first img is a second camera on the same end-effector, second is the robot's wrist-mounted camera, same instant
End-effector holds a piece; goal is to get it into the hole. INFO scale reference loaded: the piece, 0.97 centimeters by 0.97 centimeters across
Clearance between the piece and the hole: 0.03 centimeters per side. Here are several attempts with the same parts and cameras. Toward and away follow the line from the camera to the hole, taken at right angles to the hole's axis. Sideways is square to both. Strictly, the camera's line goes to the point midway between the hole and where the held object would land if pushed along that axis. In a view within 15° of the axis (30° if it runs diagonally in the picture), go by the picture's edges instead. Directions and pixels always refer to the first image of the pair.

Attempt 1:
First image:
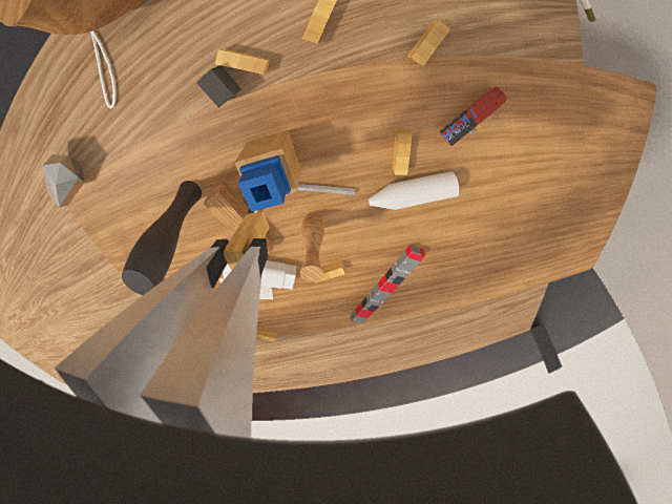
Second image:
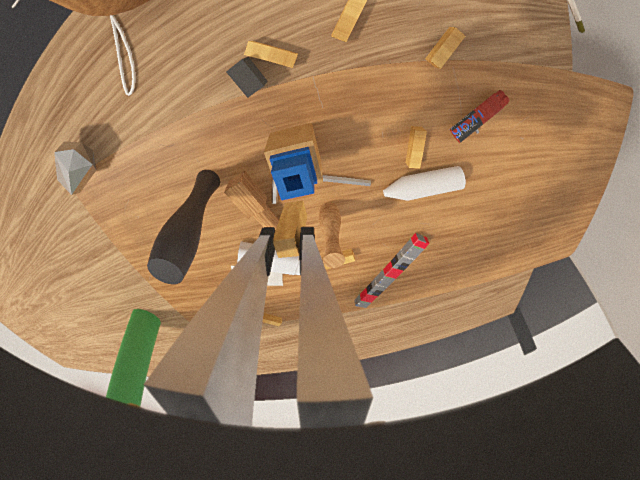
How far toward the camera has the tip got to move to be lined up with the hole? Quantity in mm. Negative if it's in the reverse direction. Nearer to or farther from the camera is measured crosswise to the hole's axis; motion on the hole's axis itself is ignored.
0
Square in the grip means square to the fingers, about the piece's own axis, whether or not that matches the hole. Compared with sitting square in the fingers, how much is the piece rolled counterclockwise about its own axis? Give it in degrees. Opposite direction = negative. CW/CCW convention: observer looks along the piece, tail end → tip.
12
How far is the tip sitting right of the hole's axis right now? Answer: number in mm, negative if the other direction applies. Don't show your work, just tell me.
3
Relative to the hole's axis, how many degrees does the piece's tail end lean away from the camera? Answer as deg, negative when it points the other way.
-4
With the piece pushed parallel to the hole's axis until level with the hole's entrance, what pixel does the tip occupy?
(265, 195)

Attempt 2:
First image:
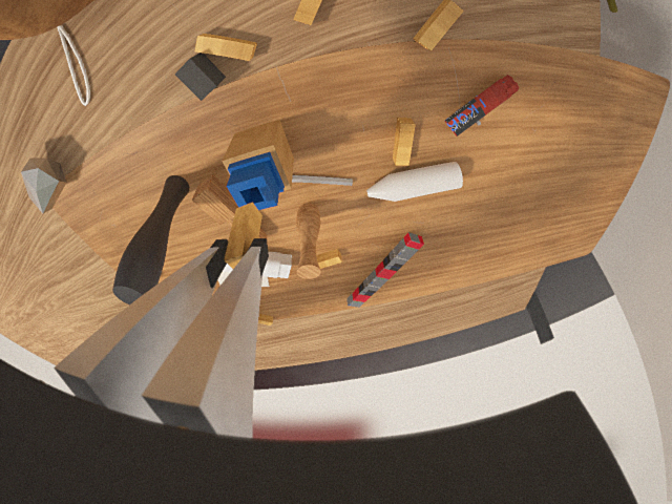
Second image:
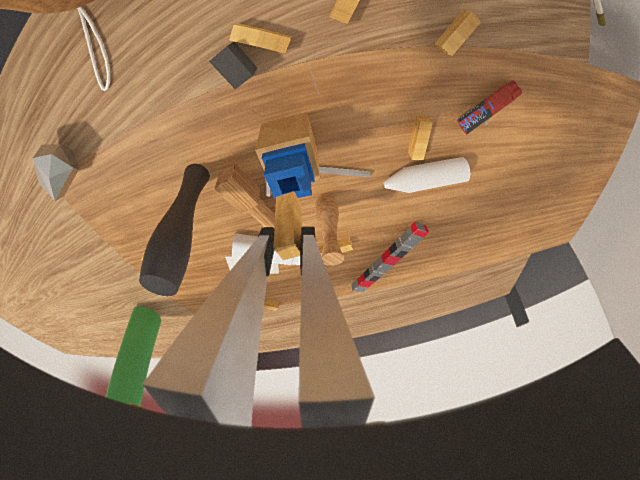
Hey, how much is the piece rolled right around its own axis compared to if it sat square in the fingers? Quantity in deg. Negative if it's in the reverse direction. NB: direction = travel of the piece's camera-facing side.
-20
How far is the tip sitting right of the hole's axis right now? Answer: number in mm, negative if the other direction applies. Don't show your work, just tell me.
0
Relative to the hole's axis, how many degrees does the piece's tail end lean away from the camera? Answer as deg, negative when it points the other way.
0
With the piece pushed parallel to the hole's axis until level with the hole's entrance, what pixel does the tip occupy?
(252, 196)

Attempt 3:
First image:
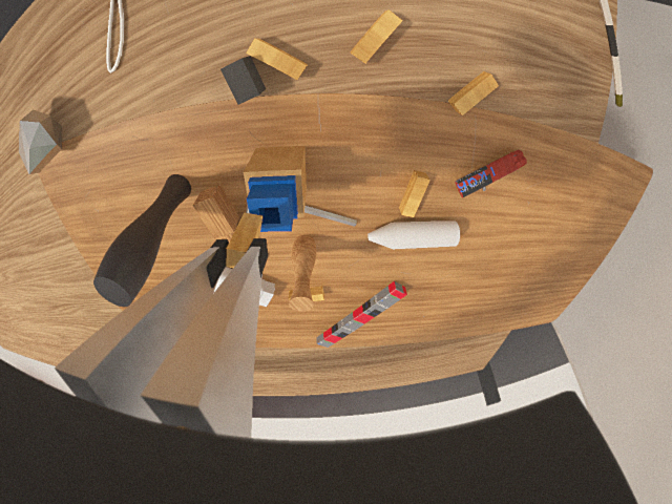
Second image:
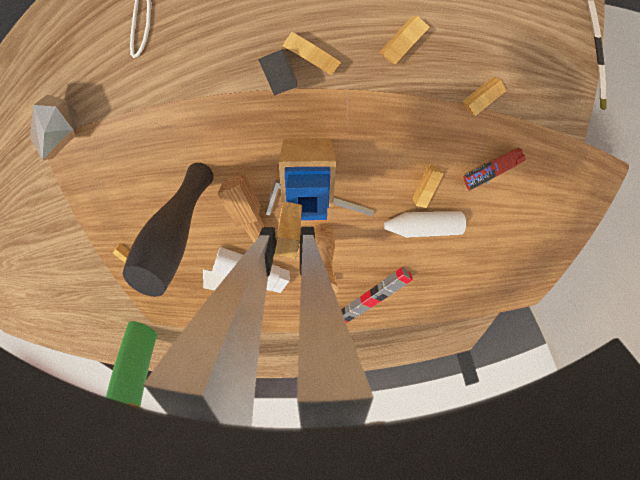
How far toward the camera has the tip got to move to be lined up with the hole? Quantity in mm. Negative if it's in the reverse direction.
5
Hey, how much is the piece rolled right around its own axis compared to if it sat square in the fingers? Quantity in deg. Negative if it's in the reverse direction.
14
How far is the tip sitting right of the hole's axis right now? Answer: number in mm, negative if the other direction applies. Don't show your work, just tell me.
-8
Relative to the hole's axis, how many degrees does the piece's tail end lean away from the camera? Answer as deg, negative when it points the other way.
-8
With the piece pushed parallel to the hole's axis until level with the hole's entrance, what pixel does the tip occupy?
(253, 220)

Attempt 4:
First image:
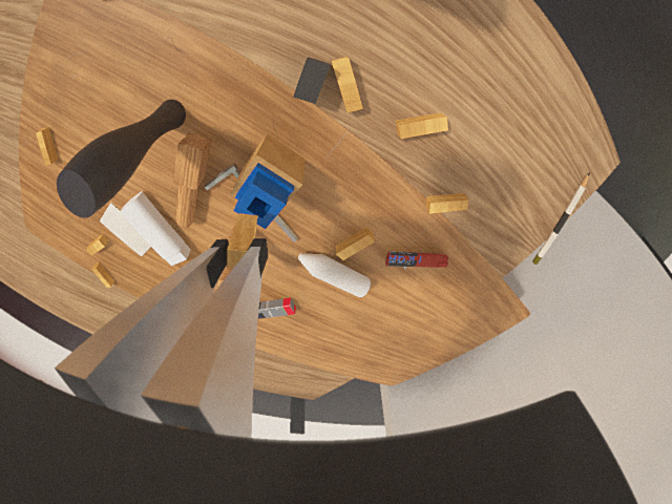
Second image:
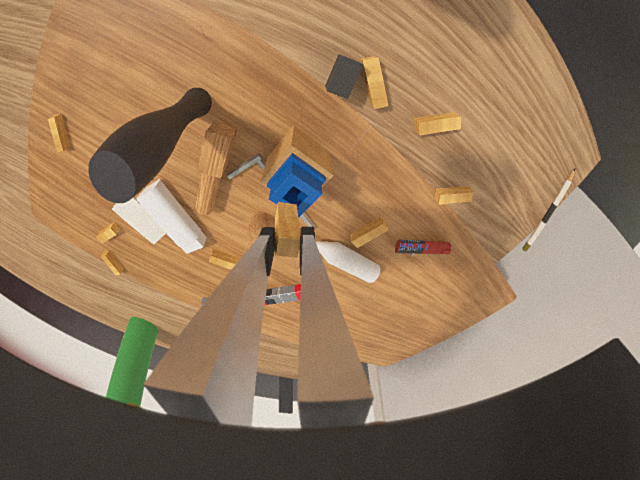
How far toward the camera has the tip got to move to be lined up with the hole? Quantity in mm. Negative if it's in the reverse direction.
4
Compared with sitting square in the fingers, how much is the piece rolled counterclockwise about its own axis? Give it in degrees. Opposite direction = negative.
-13
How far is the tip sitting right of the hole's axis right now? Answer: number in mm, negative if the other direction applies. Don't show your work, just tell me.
-3
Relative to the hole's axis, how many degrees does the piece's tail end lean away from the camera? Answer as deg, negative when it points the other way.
-10
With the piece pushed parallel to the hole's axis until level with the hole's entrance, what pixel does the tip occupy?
(251, 212)
